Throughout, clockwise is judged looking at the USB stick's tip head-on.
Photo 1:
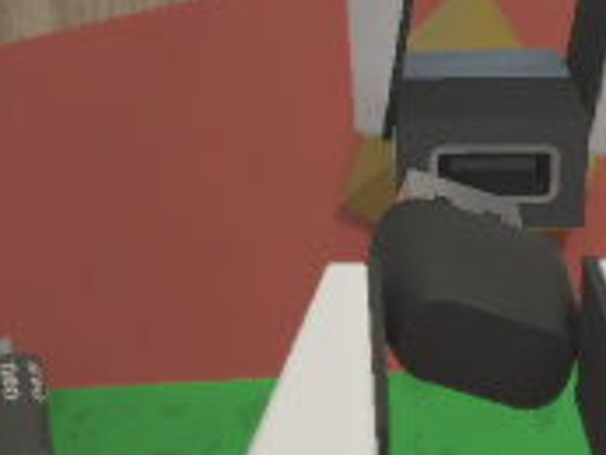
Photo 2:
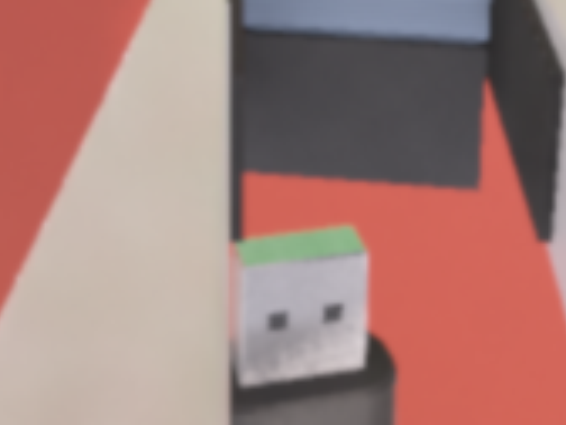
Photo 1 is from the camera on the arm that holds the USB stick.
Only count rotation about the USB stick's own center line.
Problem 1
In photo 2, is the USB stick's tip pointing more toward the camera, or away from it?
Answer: toward
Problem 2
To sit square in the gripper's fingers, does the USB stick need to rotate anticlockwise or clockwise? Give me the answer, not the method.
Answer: clockwise
